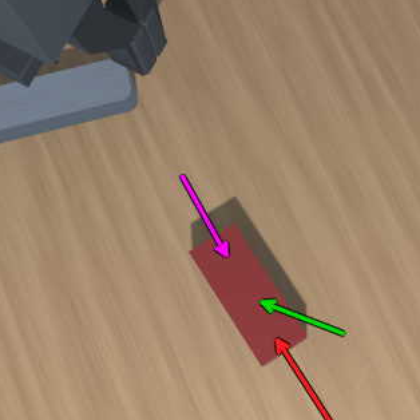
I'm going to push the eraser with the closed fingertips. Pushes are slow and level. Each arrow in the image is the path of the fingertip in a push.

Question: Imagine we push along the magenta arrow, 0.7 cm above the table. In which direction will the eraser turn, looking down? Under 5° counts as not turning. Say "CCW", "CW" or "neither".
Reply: neither
